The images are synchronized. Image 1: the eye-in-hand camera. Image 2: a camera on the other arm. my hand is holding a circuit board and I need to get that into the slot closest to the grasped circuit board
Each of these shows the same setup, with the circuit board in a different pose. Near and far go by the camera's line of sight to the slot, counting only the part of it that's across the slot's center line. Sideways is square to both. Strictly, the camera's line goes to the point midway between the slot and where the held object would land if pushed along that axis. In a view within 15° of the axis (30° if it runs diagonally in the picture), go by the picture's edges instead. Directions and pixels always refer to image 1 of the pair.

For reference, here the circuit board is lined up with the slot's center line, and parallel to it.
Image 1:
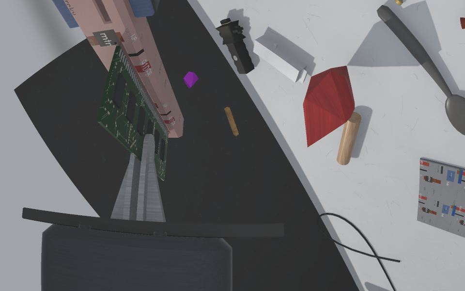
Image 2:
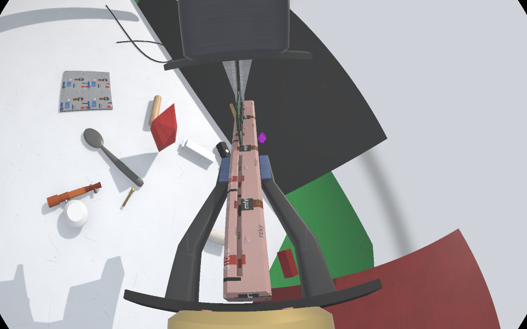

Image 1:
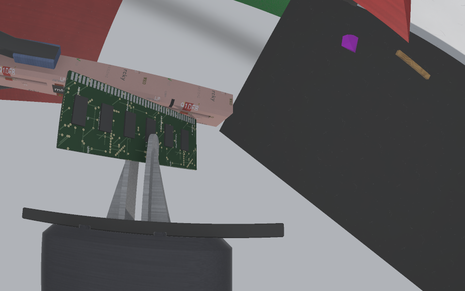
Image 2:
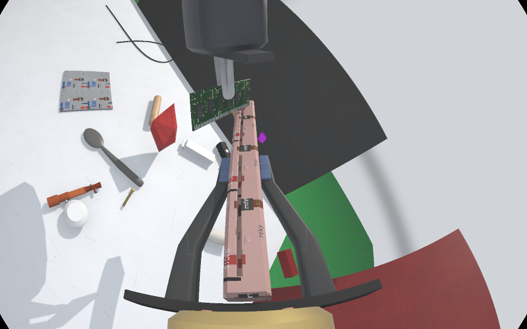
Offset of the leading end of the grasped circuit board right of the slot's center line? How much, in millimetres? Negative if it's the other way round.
2.9

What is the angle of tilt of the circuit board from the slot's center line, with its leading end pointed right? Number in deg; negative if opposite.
-5

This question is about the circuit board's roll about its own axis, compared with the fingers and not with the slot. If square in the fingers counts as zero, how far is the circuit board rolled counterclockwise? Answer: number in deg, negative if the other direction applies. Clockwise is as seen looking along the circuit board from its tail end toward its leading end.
29

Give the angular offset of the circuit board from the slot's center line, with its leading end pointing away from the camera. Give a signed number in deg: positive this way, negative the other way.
-7

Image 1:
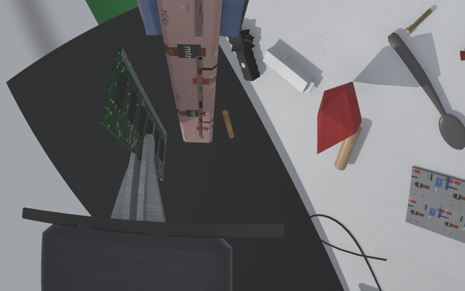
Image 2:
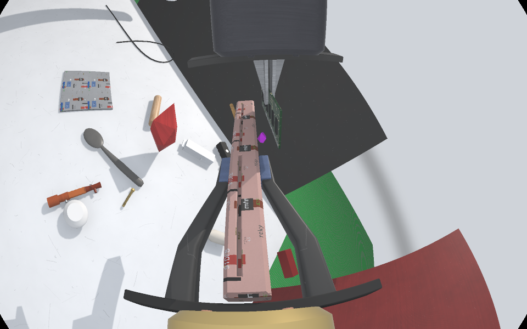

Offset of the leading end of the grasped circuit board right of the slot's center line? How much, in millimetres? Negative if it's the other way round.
-28.7

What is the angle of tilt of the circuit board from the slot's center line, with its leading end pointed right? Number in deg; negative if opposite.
0

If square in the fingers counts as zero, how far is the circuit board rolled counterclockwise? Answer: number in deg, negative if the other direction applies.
-1

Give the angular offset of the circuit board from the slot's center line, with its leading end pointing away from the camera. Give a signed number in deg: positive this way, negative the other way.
0

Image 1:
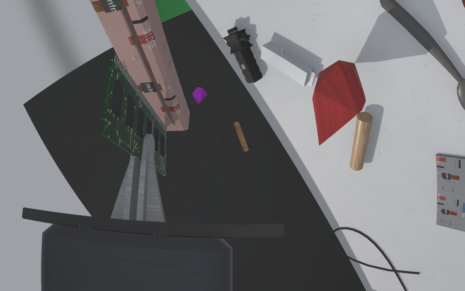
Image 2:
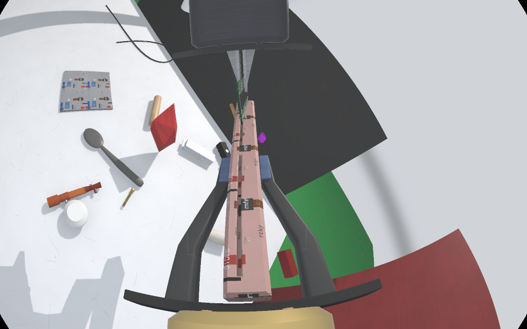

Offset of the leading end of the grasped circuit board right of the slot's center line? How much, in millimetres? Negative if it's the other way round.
-1.0

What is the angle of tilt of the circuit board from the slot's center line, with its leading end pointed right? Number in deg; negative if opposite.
-8

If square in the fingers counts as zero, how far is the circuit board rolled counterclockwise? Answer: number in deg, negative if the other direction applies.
0

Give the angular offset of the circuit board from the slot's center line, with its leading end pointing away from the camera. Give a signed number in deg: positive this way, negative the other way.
-9

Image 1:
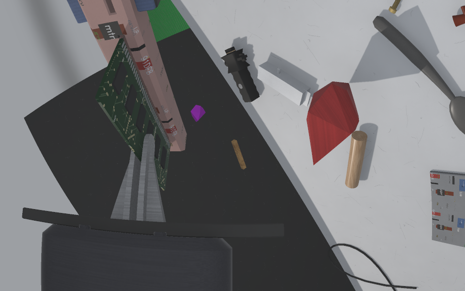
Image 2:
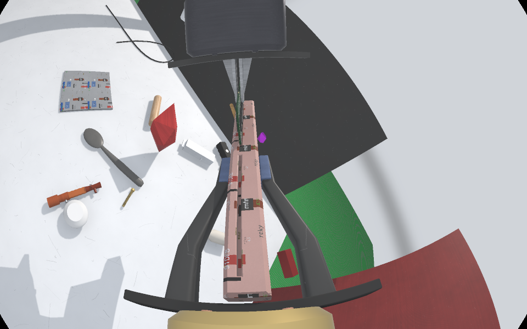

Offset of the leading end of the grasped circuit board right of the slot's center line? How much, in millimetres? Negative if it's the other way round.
0.1

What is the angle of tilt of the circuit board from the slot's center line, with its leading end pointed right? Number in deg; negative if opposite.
0

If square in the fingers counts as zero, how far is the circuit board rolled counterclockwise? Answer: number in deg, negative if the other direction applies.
2

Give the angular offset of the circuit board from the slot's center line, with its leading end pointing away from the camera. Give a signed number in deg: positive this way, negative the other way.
0
